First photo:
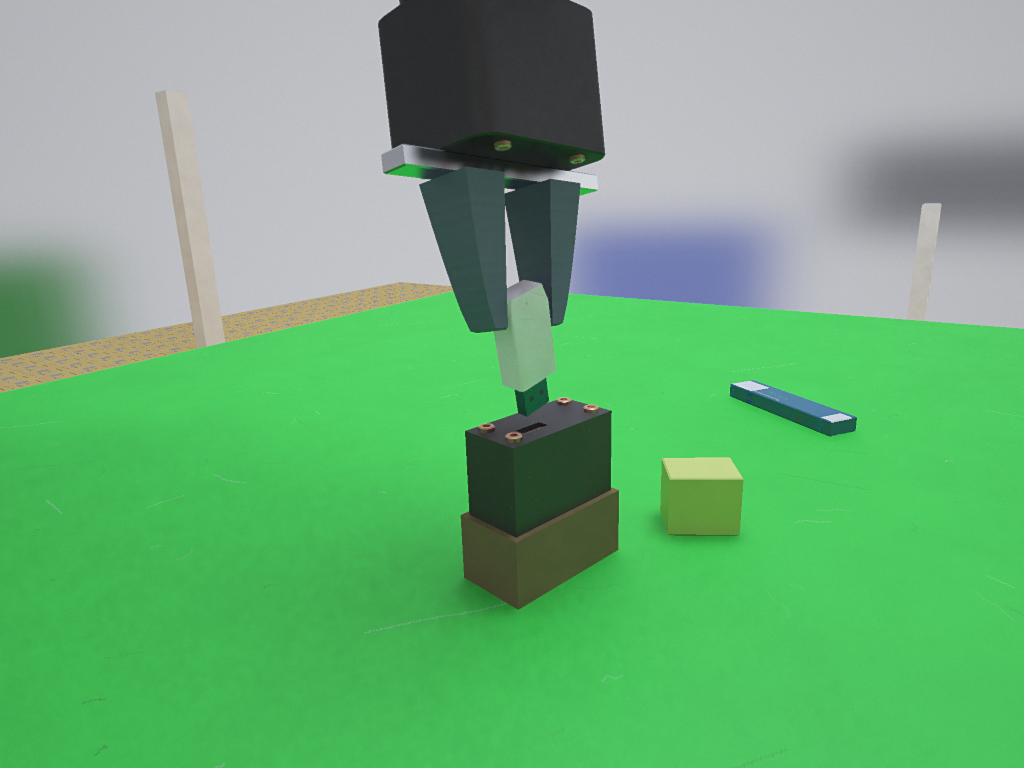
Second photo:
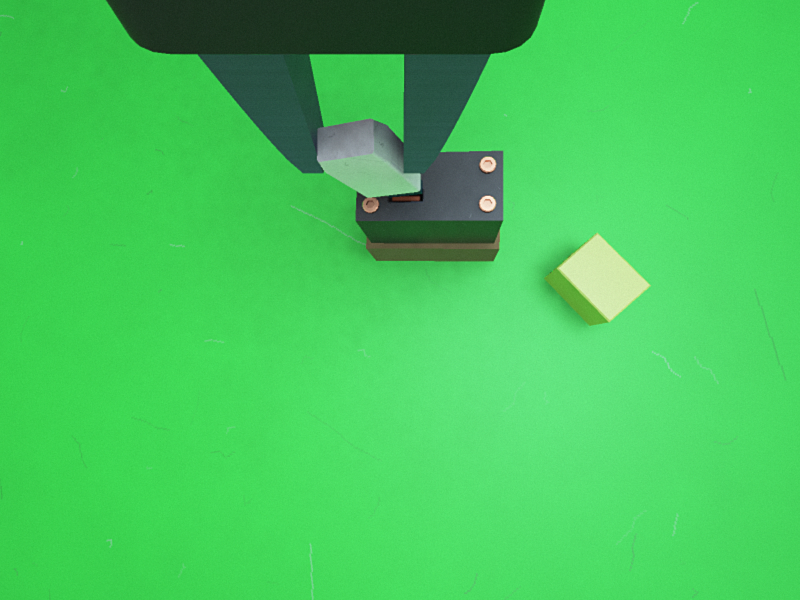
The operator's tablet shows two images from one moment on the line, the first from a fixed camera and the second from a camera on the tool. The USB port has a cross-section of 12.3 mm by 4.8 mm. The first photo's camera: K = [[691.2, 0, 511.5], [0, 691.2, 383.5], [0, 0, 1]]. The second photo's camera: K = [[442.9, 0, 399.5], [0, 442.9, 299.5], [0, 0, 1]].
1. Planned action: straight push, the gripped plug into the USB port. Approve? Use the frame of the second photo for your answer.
Not yet. Swing the gripped plug's upper end 14° right, pivoting on its leading end. Move the gripped plug 0.8 mm to the far side. Then push it straight in.
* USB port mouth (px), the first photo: (531, 428)
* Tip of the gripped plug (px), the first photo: (533, 407)
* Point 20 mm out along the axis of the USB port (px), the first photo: (530, 373)
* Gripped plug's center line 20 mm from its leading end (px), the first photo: (526, 357)
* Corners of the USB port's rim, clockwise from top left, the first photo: (514, 430), (538, 422), (548, 425), (524, 434)
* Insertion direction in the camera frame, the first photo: [0.03, 0.96, 0.28]
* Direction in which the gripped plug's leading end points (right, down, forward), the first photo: [0.13, 0.86, 0.49]
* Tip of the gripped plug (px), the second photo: (405, 189)
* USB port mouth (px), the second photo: (405, 195)
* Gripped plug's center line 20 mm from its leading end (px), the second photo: (383, 171)
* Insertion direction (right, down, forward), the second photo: [0.11, 0.11, 0.99]
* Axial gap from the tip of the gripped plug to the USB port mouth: 7.6 mm
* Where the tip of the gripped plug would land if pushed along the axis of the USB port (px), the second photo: (407, 197)
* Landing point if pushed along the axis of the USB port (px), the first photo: (534, 427)
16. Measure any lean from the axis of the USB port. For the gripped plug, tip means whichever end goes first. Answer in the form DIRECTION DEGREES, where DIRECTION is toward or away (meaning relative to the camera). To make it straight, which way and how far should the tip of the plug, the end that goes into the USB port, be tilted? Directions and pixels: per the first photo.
toward 13
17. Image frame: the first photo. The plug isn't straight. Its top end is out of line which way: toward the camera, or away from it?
toward
